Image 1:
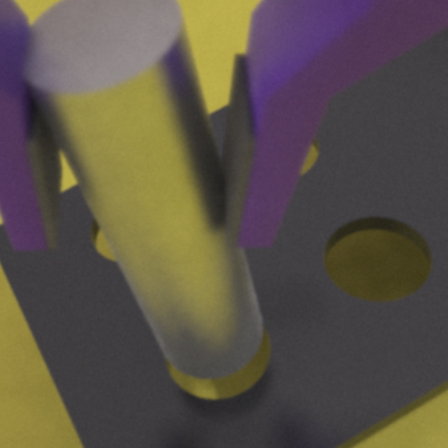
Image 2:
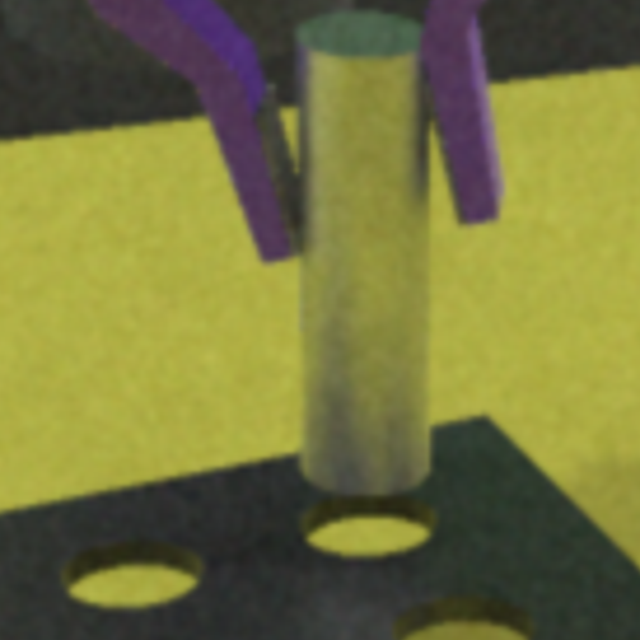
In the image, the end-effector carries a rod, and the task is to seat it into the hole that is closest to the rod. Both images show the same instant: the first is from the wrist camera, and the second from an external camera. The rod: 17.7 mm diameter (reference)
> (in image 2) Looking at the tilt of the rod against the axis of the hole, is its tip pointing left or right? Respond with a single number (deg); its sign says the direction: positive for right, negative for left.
-2
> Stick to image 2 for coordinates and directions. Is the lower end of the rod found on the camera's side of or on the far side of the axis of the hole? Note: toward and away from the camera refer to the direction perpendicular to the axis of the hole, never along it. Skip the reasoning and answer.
far side
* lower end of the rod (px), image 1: x=210, y=330
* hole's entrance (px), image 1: x=216, y=348
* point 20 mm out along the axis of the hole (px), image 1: x=199, y=290
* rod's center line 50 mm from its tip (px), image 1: x=133, y=127
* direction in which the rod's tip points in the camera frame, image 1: [0.27, 0.60, 0.75]
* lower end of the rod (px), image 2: x=366, y=467
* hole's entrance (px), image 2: x=368, y=522
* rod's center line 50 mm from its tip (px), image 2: x=364, y=134
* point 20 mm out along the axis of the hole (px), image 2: x=362, y=394
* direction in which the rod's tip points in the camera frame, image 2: [-0.08, 0.87, 0.48]
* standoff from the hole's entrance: 8.3 mm
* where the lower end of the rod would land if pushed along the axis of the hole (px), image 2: x=368, y=519
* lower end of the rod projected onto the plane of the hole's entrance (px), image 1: x=217, y=353
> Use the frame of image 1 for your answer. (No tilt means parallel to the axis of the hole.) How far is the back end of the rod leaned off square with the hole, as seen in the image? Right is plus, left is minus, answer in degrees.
-2°
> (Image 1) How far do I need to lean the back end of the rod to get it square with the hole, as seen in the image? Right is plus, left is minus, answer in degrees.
2°
